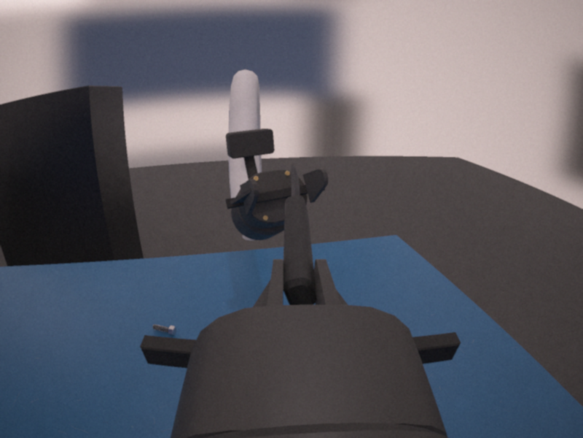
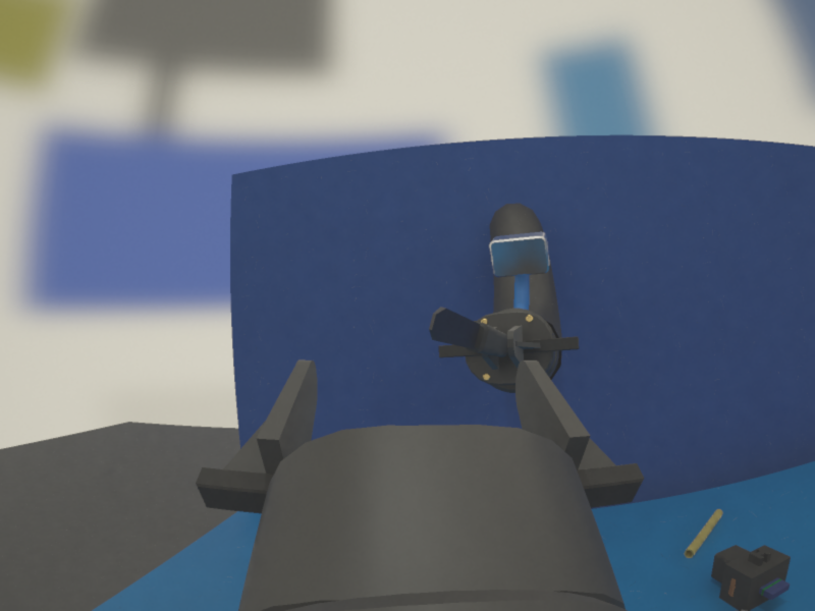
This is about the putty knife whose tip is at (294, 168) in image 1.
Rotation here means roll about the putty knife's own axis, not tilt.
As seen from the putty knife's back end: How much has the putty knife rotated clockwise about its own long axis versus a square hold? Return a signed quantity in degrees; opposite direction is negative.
-18
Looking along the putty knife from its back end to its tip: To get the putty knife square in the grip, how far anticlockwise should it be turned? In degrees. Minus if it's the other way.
-18
